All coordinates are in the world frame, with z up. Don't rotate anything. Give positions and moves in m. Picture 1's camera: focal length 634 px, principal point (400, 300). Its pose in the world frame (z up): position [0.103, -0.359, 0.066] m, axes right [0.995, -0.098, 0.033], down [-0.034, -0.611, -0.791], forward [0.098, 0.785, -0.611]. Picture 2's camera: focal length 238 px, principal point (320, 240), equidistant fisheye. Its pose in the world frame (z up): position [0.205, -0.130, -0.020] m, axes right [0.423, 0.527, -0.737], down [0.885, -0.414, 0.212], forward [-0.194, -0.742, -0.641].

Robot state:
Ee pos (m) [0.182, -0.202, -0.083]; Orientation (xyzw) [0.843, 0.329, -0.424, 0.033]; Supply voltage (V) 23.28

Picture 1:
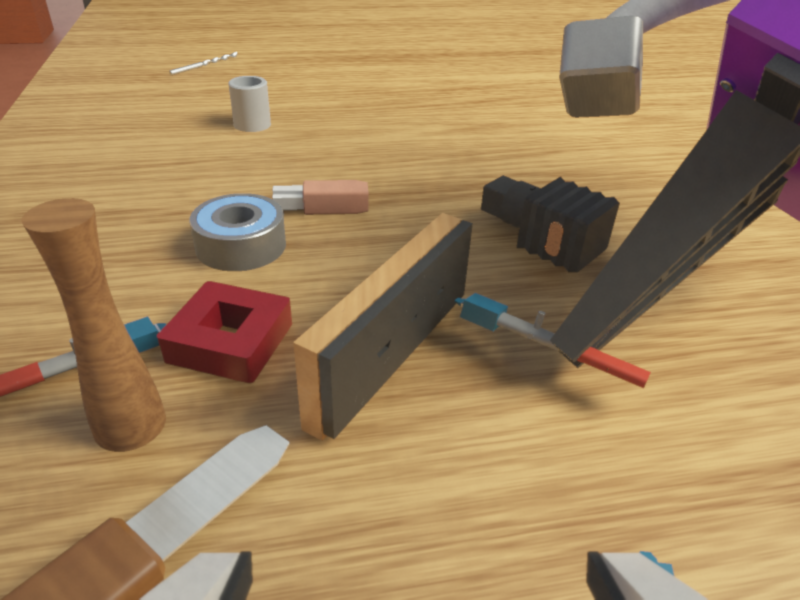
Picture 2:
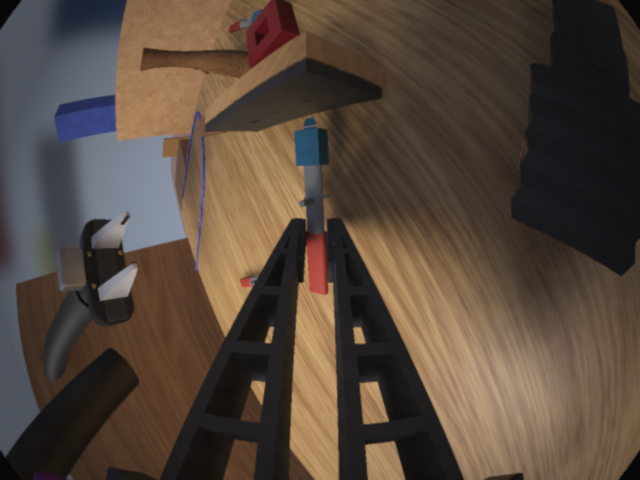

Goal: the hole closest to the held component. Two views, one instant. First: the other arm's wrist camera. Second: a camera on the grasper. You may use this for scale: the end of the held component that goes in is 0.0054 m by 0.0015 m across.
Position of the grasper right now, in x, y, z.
[0.182, -0.202, -0.083]
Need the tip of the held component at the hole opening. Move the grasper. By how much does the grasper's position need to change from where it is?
[-0.005, 0.003, 0.002]
